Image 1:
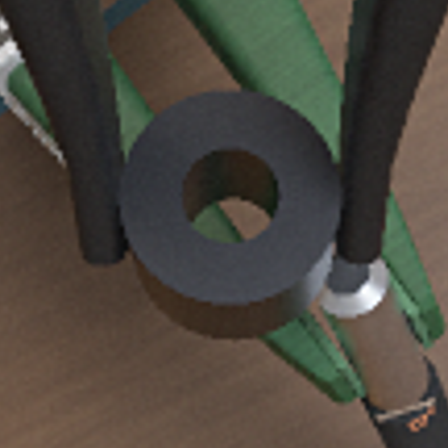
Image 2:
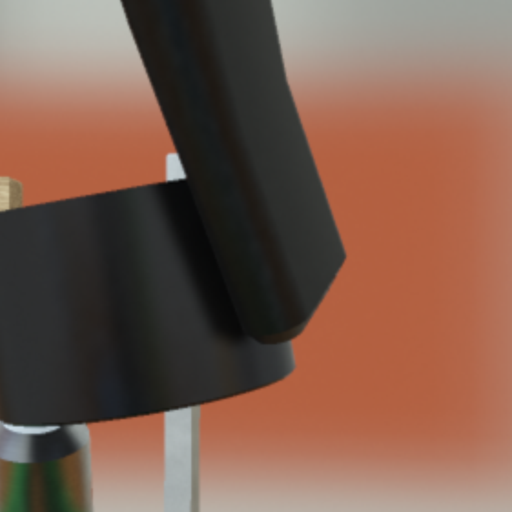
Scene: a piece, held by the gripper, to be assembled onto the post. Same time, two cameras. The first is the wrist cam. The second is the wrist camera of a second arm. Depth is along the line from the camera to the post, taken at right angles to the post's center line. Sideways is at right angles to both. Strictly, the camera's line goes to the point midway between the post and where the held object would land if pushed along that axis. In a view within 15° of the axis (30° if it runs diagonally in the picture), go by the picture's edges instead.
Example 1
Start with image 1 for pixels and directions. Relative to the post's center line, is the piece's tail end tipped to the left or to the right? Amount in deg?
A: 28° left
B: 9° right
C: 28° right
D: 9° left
B

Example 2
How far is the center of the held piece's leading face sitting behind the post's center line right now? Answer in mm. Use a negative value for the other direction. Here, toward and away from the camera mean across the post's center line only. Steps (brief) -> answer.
Image 1: leading end at [232, 242], post at [347, 274]
Image 2: leading end at [144, 392], post at [34, 417]
Let g be the gap along the axis, d the offset away from image 1's camera, and s the offset to the right in image 1
s ≈ -11.4 mm
In image 1 it looks 10.4 mm out along the axis: 0.52 g + 0.85 d + 0.05 s = 10.4
In image 2 it looks 1.5 mm out along the axis: 0.88 g - 0.46 d + 0.08 s = 1.5
Solving: g = 7.2 mm, d = 8.5 mm
Final answer: 8.5

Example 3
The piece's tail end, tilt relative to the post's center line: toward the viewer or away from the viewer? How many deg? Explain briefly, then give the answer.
Leading end at [232, 242]
10 mm back along its center line: [231, 217]
If it were straight, that would be at [209, 202]
The difference has a component of 20.6 px toward the viewer
At about 6.5 px/mm, that's 20.6 / 6.5 = 3.2 mm
Its tail end leans asin(3.2 / 10) = 19° that way, so its leading end points away from the viewer
Final answer: Toward, 19°
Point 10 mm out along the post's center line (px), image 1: [329, 236]
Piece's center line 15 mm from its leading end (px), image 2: [115, 225]
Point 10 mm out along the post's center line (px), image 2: [28, 323]
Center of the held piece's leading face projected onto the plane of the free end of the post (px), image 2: [147, 463]
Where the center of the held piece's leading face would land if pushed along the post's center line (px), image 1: [248, 268]

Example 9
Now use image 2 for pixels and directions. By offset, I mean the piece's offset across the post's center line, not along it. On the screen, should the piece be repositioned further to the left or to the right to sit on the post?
It should be repositioned further to the left.

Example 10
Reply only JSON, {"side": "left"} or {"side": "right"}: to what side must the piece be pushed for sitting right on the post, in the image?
{"side": "left"}
